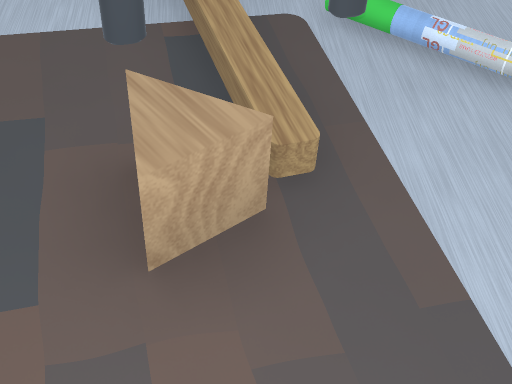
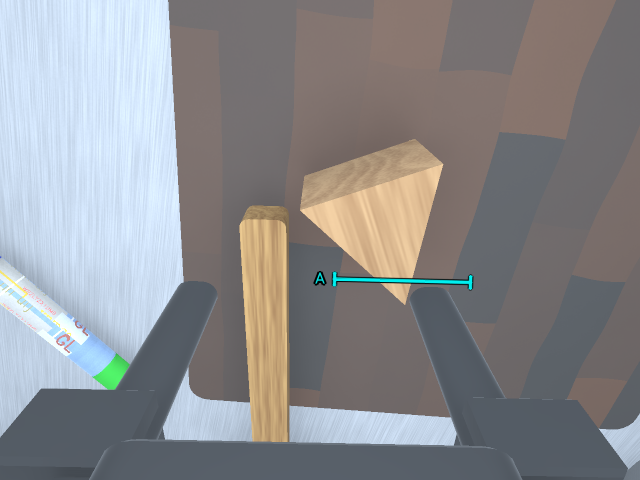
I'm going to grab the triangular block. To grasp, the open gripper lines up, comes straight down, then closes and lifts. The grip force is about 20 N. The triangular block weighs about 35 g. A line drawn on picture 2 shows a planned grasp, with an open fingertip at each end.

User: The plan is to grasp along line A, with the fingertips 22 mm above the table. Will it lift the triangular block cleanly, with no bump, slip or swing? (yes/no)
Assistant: no
